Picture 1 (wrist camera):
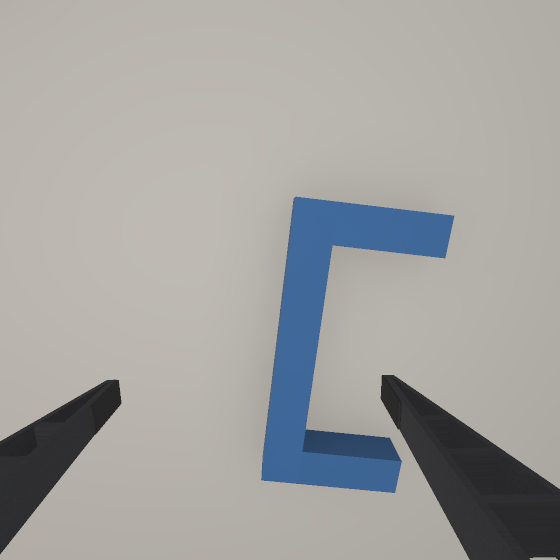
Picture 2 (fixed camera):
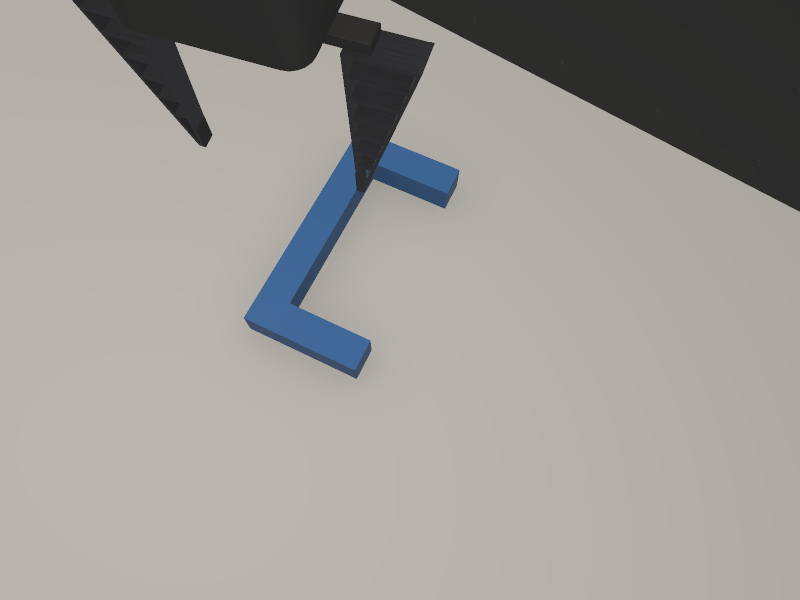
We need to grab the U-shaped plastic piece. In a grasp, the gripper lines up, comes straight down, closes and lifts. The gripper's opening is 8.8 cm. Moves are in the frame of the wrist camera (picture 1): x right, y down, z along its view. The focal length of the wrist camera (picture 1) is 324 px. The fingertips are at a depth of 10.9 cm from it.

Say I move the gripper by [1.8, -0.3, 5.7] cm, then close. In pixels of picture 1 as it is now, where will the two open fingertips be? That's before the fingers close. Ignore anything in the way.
[209, 346] and [380, 344]

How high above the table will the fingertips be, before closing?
0.8 cm

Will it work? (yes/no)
yes
